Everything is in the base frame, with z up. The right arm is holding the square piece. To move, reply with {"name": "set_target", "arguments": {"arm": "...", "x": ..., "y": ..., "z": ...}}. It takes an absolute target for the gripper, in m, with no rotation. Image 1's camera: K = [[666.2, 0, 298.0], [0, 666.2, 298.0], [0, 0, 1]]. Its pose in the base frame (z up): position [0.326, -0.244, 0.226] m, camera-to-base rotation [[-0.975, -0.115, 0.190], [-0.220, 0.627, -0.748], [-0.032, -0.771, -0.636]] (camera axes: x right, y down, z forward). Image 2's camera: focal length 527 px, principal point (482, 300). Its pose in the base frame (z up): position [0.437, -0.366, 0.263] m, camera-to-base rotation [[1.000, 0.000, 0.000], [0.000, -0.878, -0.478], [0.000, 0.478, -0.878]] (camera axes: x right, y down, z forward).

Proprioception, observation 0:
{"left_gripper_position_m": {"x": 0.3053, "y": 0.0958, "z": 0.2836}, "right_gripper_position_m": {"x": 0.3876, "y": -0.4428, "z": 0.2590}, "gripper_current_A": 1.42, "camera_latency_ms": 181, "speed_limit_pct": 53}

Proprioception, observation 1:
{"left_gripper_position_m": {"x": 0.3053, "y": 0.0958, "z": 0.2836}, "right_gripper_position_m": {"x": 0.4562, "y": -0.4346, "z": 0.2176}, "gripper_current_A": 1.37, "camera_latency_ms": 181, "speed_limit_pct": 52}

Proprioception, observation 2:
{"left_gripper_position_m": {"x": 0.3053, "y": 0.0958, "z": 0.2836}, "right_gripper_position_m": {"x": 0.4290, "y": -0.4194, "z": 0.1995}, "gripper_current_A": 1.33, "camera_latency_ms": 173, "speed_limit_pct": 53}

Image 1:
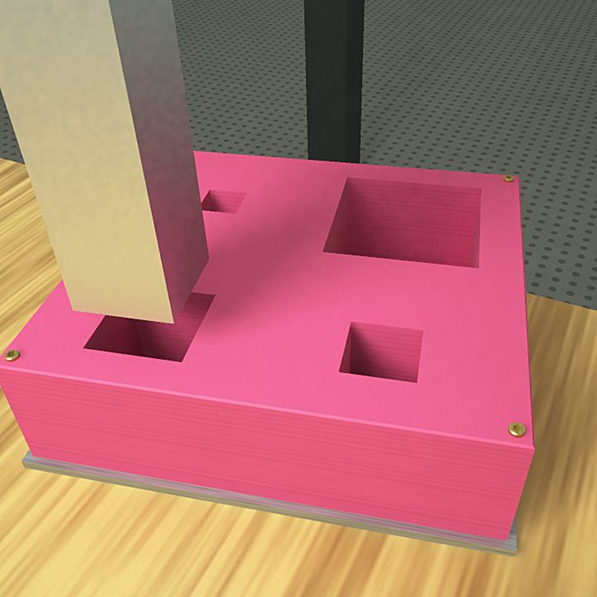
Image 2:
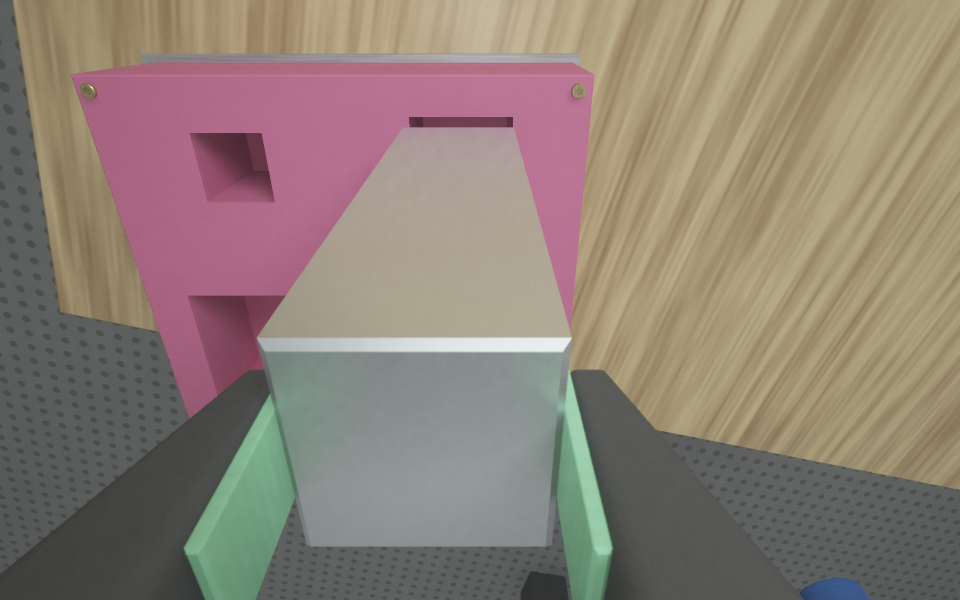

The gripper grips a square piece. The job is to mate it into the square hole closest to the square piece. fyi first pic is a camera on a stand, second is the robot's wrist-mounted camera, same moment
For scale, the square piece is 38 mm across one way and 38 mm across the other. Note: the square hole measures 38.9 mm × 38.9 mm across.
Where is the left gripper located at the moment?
{"x": 0.3053, "y": 0.0958, "z": 0.2836}
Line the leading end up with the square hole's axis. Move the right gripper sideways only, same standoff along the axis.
{"name": "set_target", "arguments": {"arm": "right", "x": 0.4292, "y": -0.4194, "z": 0.1995}}
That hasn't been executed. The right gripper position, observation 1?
{"x": 0.4562, "y": -0.4346, "z": 0.2176}
